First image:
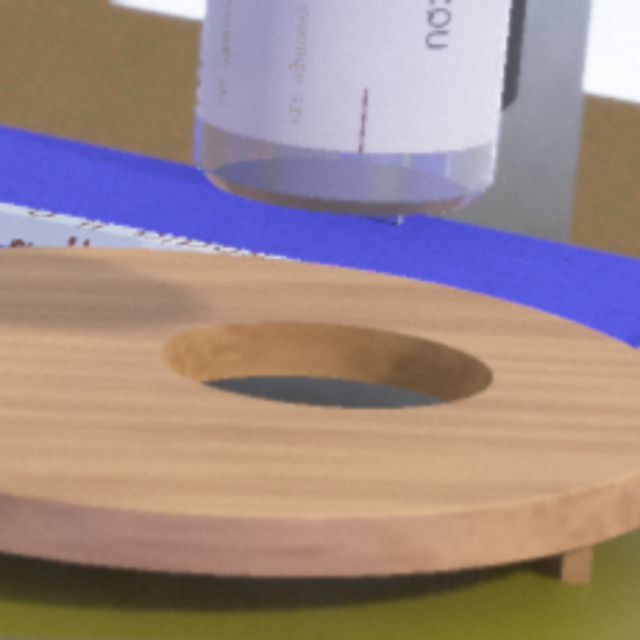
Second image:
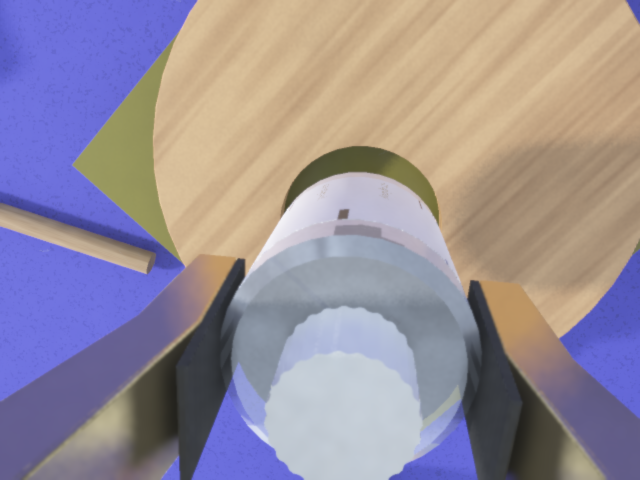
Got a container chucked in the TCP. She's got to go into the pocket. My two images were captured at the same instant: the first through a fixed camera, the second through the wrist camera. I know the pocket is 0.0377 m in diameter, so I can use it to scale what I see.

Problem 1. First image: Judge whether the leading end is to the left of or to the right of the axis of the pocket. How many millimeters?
0 mm

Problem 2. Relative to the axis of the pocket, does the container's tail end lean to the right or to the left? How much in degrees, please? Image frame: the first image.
0.1° right
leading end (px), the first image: [340, 185]
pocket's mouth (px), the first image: [326, 363]
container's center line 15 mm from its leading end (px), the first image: [352, 51]
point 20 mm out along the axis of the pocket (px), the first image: [341, 188]
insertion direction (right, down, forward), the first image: [-0.06, 0.94, 0.35]
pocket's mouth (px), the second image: [360, 227]
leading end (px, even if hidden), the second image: [358, 252]
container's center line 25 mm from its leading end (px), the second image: [353, 298]
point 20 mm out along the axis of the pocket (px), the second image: [357, 252]
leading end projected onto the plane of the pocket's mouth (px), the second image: [360, 227]
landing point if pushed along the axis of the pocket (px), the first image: [325, 363]
